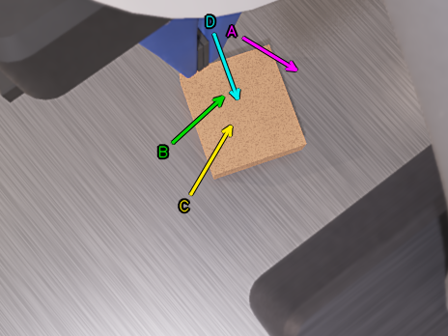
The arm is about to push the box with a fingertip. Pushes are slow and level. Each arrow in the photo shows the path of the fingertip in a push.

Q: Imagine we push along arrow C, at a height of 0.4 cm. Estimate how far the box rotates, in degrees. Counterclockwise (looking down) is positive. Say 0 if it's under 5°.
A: 16
